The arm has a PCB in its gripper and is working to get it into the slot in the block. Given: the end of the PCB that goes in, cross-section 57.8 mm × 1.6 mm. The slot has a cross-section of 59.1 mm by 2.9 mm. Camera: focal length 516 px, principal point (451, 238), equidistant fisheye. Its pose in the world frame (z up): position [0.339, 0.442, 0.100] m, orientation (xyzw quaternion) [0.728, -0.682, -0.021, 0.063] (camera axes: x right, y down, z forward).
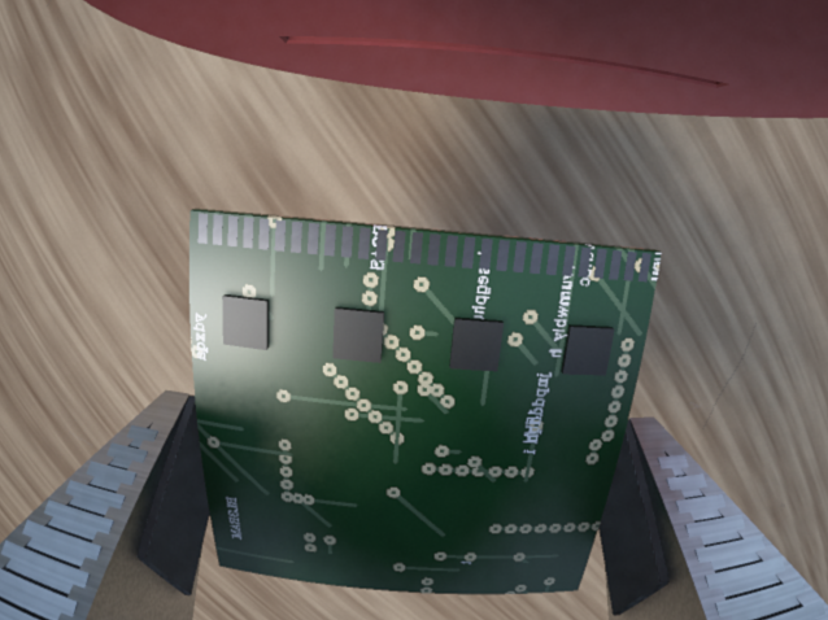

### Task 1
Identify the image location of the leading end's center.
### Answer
(427, 229)
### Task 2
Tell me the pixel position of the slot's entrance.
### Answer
(518, 53)
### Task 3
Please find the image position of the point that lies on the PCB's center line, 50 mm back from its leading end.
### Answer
(400, 560)
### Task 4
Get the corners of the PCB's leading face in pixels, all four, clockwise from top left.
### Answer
(196, 209), (201, 208), (649, 248), (655, 250)
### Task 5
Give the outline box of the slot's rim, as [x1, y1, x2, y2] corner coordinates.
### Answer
[282, 37, 726, 87]
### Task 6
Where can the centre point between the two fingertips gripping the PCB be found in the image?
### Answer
(407, 447)
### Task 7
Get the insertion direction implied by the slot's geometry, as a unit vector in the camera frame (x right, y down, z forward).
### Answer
[0.07, -0.99, -0.12]
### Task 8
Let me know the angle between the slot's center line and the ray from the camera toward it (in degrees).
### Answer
76°
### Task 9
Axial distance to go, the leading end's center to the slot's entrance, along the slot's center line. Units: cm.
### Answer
2.25 cm
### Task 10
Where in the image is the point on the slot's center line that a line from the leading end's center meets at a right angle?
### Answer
(506, 230)
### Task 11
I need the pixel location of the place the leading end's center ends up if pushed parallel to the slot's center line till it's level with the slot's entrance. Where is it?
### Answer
(441, 36)
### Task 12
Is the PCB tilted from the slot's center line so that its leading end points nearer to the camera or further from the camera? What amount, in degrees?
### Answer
nearer, 2°
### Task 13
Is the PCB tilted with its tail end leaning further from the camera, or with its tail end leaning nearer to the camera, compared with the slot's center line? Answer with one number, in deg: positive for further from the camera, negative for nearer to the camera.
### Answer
+2
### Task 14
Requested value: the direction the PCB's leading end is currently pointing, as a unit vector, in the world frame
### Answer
[1.00, -0.03, 0.03]
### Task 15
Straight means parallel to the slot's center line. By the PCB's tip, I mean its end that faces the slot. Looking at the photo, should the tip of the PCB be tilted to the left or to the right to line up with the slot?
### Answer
To the left.
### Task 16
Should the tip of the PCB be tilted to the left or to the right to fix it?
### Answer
The tip should be tilted to the left.
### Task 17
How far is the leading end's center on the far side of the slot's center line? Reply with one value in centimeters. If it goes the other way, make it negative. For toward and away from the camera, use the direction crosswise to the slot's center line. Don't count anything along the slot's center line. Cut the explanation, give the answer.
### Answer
-0.51
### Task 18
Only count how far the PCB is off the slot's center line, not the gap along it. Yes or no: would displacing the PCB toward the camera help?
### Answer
No
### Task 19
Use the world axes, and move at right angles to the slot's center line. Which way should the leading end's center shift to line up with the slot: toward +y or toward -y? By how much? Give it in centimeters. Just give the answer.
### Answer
-y, 0.99 cm
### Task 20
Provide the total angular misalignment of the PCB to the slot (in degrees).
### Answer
2°
